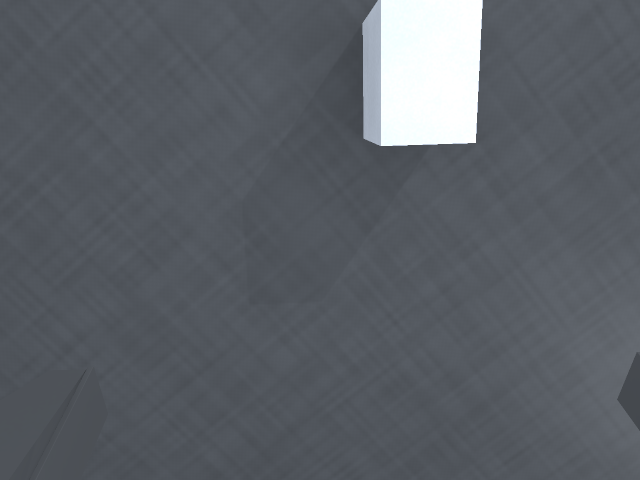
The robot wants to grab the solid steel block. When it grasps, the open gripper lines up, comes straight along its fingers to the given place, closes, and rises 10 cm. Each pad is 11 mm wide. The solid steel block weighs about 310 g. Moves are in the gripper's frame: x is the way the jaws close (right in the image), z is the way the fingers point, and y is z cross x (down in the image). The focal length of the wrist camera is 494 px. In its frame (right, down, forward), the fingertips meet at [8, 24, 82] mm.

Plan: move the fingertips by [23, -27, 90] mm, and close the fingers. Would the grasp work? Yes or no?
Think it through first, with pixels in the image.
Open fingertips: [265, 91] and [554, 89]
Their height above the table: 25 mm
Way in: clear.
The fingers overlap it by 17 mm from their tips.
Width at the pads: 25 mm
Once gripped, the pads press on it head-on.
Weight: about 310 g
Center of mass: [413, 77]
The pads can hold that.
Answer: Yes
